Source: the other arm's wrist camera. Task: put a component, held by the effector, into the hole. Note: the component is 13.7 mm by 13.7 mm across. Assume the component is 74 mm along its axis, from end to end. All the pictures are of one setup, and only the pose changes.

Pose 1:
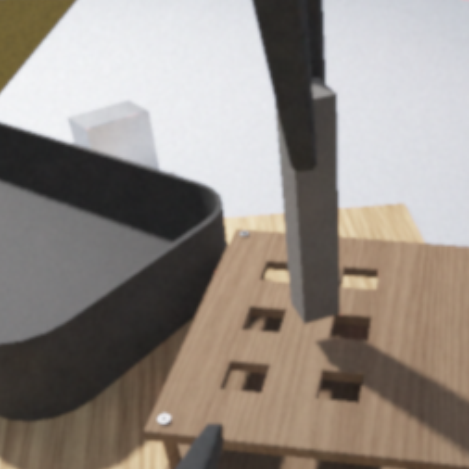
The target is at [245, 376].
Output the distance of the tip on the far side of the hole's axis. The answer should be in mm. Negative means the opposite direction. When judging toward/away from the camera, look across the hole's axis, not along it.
22.2
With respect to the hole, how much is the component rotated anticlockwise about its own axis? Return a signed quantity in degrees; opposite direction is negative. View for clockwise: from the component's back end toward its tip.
30.6
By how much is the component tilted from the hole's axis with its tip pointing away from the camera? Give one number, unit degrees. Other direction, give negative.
1.0
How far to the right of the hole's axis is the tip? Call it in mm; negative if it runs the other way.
26.0
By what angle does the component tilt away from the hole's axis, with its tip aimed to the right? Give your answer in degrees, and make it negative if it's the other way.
2.2
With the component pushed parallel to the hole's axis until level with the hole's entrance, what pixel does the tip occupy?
[315, 333]

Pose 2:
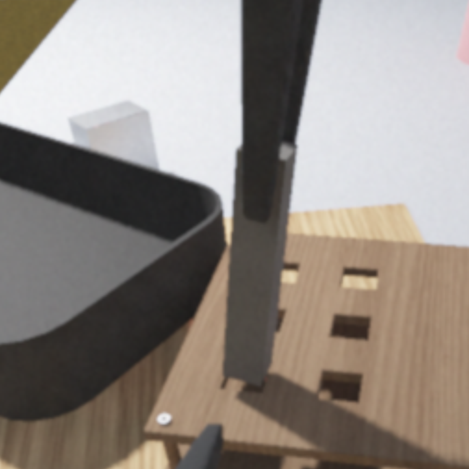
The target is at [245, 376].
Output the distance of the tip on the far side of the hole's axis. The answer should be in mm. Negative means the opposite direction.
-1.6
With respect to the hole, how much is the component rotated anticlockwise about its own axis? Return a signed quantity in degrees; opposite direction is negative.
-4.3
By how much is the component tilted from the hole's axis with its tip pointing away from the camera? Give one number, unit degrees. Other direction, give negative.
-4.2
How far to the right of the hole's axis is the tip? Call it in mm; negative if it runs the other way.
0.8
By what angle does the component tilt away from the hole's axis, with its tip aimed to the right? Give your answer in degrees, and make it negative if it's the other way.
-9.1
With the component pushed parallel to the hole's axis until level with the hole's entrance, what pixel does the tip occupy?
[248, 379]

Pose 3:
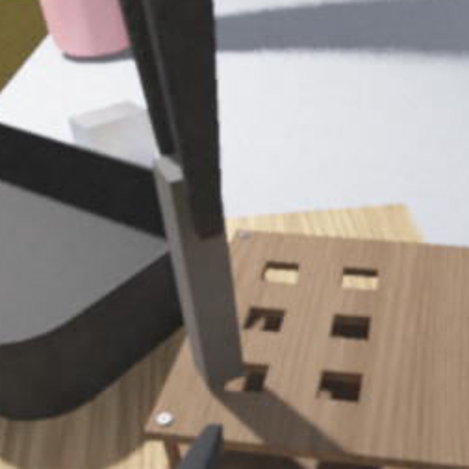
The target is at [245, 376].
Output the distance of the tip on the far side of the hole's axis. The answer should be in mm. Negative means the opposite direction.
2.6
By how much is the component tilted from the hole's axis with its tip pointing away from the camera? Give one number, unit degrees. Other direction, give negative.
2.1
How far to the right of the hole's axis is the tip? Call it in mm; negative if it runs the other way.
-8.8
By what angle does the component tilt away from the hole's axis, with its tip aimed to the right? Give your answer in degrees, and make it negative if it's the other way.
0.6
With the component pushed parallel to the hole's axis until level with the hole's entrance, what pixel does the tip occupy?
[220, 374]

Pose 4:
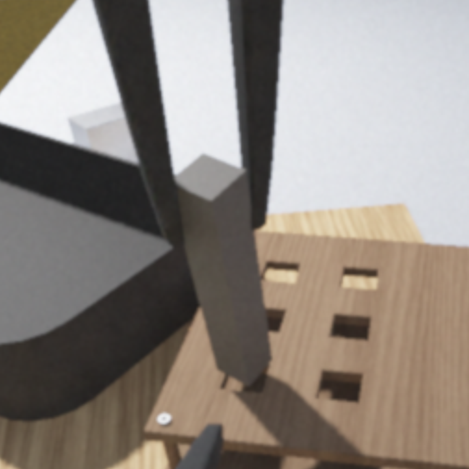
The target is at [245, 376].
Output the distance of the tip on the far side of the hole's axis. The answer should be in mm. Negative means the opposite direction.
0.0
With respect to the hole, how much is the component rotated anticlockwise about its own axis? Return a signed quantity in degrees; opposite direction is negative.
-25.7
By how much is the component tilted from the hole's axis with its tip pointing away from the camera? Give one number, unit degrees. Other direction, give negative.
10.2
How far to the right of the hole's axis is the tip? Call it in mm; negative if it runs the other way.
0.1
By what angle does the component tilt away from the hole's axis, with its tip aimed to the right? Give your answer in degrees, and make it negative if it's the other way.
3.3
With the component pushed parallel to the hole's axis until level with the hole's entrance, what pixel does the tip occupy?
[246, 376]
